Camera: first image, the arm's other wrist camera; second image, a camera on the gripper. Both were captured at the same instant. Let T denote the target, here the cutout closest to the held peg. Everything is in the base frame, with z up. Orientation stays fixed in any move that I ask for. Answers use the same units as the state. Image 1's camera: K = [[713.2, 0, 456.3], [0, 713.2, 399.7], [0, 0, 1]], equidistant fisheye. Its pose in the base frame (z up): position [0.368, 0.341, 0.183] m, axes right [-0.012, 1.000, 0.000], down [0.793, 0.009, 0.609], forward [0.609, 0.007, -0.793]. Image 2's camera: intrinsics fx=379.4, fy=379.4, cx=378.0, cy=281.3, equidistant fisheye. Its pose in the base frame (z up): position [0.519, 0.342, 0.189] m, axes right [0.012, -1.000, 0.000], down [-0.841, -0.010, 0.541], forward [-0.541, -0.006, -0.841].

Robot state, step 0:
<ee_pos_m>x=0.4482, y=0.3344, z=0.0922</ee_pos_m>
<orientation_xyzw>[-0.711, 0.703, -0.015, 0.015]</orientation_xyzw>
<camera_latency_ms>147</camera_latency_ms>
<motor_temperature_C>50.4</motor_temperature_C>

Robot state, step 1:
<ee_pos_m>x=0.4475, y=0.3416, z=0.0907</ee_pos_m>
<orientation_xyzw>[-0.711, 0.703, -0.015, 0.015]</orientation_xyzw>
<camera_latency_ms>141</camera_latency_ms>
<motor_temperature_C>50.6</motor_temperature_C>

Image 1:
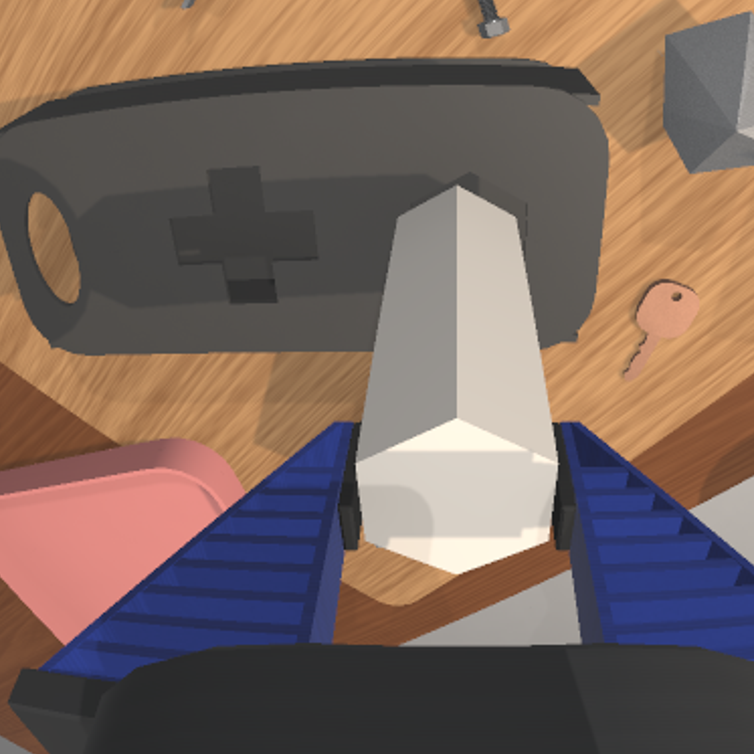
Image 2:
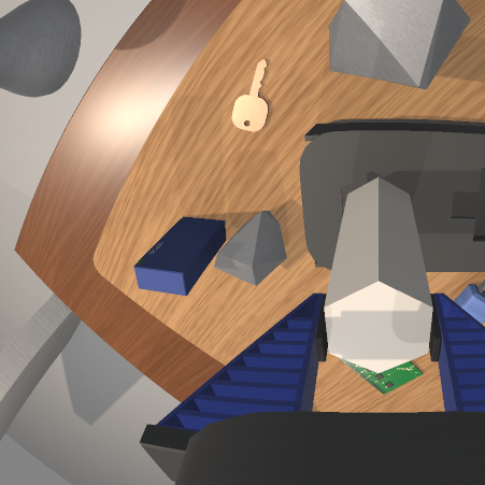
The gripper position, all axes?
x=0.4475, y=0.3416, z=0.0907
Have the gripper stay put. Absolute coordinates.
x=0.4475, y=0.3416, z=0.0907
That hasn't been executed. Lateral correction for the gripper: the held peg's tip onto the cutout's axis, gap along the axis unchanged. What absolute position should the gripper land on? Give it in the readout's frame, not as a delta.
x=0.4475, y=0.3450, z=0.0907
